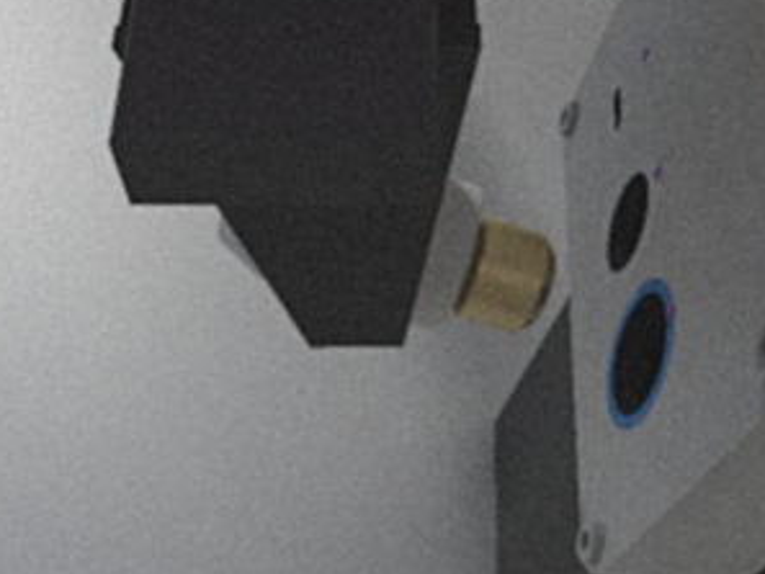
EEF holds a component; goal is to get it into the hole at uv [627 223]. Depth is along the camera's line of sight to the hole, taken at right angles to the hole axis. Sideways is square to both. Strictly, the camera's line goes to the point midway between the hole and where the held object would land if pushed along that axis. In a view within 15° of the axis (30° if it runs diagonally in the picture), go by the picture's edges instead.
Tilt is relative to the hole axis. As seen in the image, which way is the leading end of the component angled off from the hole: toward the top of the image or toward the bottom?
bottom
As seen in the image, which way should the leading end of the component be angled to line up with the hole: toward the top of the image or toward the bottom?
top
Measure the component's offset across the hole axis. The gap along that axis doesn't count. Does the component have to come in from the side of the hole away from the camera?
No
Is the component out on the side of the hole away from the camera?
No
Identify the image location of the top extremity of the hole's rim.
(640, 171)
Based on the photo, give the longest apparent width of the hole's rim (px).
105
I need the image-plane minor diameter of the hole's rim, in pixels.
34
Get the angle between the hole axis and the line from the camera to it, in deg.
70
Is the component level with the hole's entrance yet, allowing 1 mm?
no
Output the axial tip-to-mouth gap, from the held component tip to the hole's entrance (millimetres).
14
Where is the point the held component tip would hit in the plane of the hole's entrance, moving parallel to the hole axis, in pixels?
(624, 305)
